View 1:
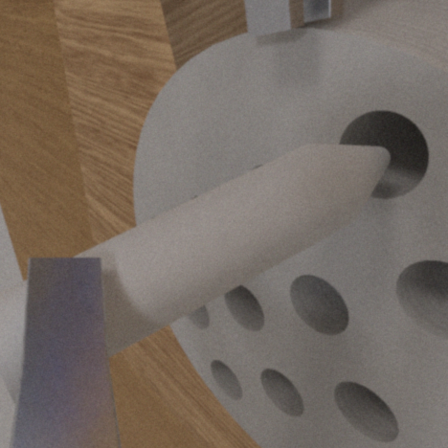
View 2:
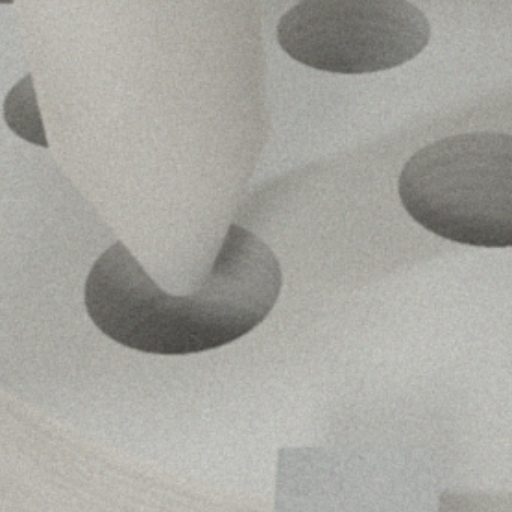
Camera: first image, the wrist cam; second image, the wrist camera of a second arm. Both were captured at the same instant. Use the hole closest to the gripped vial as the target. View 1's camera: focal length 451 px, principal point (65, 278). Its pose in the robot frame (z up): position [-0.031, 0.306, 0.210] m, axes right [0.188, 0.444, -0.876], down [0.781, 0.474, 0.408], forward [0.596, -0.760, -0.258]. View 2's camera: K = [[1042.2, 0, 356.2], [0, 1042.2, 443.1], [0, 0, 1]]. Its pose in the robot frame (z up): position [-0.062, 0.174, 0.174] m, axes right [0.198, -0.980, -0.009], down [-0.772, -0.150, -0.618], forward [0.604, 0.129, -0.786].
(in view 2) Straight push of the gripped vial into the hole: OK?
Yes. It's lined up and straight, so slide it straight in.
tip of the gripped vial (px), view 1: (379, 157)
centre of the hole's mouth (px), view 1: (379, 156)
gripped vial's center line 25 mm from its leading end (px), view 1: (320, 187)
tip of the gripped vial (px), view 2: (182, 280)
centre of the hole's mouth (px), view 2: (183, 282)
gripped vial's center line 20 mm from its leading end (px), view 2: (164, 163)
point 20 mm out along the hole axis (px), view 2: (162, 170)
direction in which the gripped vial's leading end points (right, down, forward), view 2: [-0.01, 0.65, 0.76]
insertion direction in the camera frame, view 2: [0.01, 0.62, 0.79]
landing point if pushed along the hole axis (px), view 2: (182, 281)
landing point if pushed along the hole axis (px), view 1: (380, 156)
